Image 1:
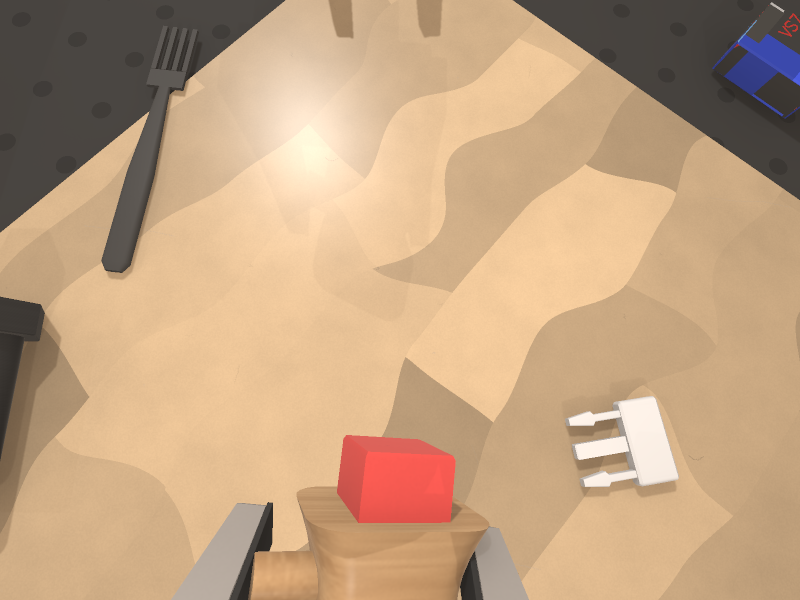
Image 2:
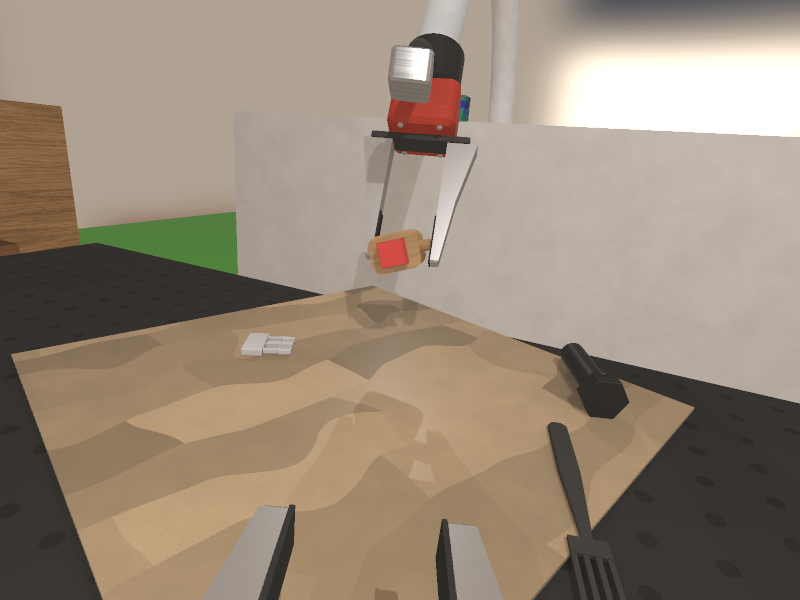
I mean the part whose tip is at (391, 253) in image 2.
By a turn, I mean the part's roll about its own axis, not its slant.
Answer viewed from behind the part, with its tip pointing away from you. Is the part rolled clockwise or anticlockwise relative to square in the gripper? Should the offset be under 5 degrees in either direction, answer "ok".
Clockwise
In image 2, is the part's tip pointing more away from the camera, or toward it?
Toward
